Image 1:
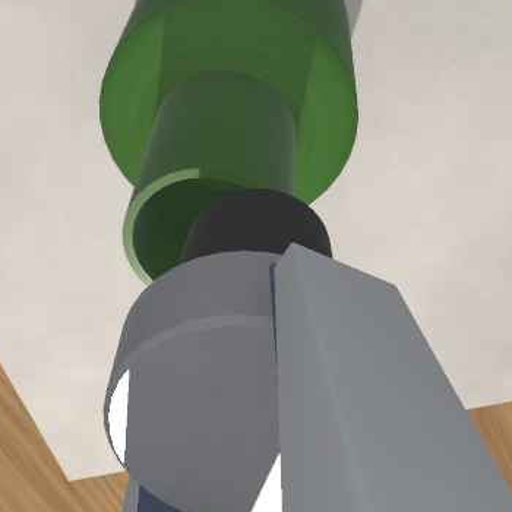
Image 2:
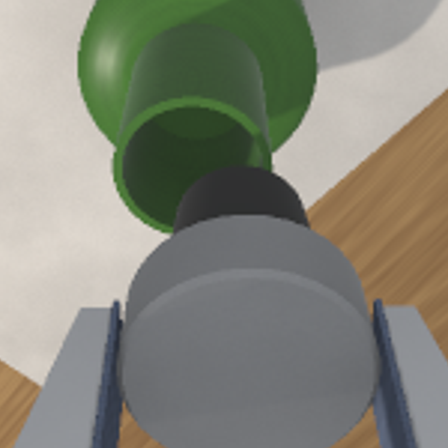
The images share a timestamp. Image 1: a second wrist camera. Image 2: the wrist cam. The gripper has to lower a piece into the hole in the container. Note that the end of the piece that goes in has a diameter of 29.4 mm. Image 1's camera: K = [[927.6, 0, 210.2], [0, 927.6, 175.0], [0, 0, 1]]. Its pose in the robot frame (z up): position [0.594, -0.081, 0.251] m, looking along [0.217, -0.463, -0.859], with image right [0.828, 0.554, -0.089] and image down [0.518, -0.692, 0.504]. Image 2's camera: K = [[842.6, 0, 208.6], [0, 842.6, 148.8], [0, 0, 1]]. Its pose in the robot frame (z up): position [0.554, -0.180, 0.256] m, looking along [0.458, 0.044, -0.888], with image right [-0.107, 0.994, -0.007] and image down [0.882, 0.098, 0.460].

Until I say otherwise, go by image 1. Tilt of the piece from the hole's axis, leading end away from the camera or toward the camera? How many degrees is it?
0°
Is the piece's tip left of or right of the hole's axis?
Right
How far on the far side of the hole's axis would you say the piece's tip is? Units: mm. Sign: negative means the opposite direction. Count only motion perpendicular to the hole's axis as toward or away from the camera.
-6.7
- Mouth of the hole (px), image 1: (206, 242)
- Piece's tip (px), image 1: (258, 249)
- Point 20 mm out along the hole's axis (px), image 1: (196, 306)
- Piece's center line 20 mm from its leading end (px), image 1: (253, 318)
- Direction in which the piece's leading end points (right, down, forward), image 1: [0.08, -0.51, 0.86]
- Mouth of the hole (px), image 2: (192, 170)
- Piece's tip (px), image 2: (240, 222)
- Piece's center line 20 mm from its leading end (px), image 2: (243, 281)
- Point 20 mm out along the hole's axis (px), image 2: (190, 221)
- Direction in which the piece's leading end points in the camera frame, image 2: [0.01, -0.47, 0.88]
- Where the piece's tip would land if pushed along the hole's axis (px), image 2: (239, 197)
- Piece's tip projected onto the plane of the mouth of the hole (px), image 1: (260, 220)
